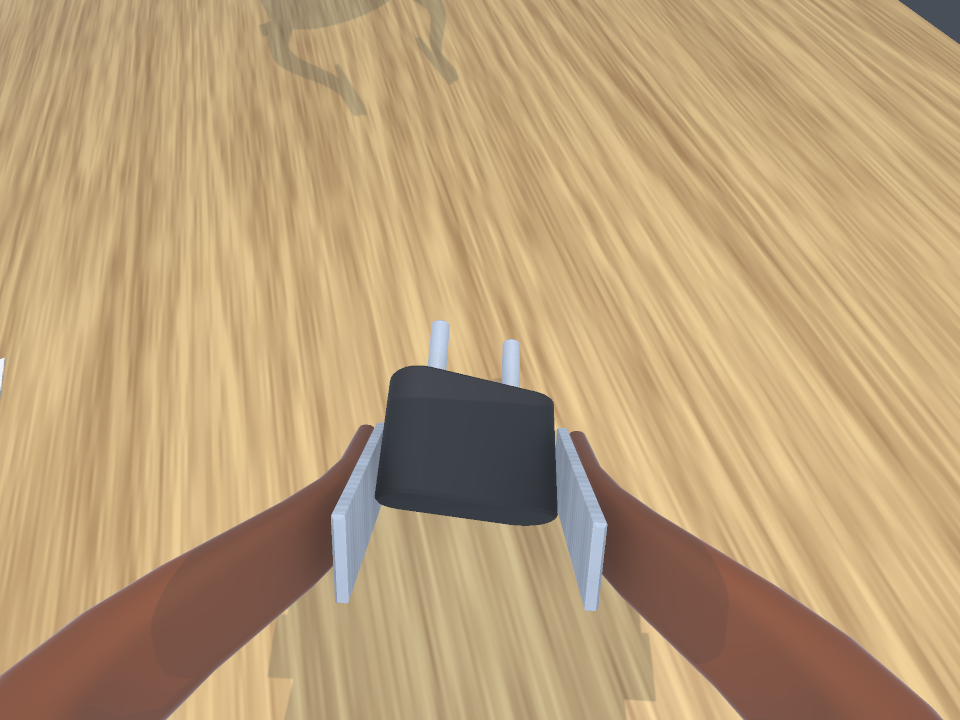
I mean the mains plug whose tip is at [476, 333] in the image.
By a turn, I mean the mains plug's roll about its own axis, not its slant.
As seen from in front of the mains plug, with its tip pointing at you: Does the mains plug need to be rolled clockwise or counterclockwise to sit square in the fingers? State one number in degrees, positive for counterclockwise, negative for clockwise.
-22

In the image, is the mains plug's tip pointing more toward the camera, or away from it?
away

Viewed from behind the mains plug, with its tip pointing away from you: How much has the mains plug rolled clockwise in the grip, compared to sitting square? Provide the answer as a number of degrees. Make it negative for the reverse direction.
22
